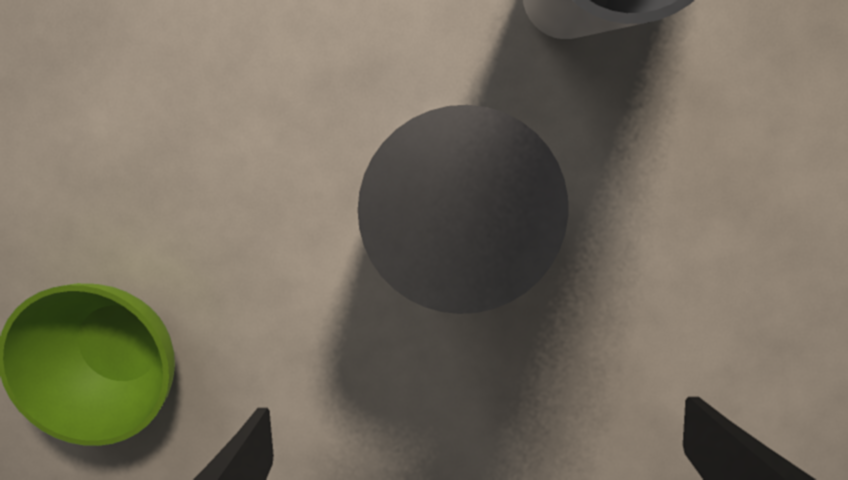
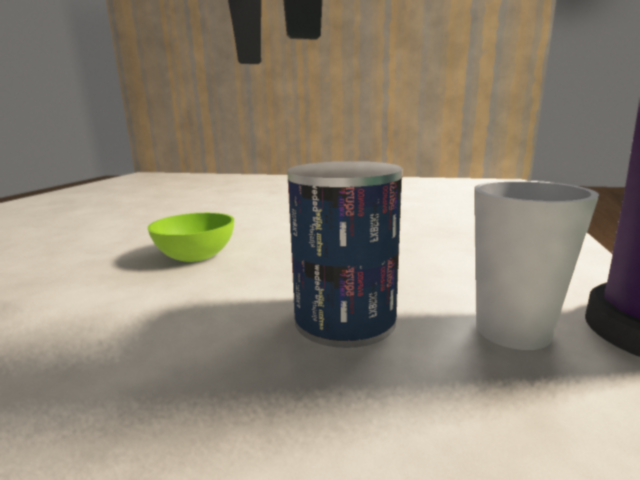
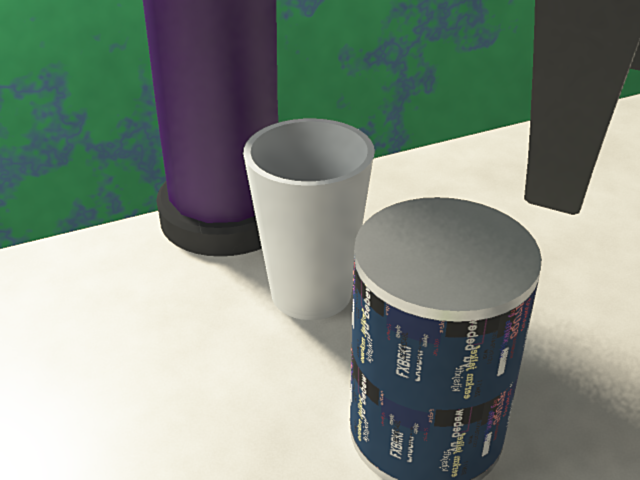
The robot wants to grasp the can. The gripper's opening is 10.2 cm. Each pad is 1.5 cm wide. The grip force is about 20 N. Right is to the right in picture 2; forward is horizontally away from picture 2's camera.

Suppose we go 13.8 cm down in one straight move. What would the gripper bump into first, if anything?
Nothing
